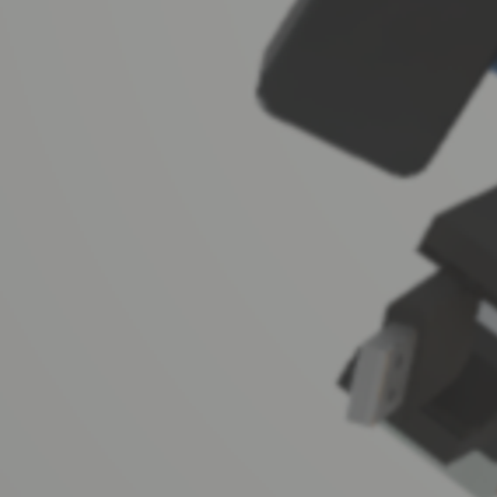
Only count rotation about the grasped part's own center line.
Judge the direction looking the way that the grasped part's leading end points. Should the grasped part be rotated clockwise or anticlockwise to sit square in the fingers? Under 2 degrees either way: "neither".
Anticlockwise
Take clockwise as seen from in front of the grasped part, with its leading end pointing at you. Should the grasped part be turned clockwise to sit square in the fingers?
Yes
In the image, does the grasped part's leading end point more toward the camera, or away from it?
Toward
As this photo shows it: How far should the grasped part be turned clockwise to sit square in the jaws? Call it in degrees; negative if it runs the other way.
18.1
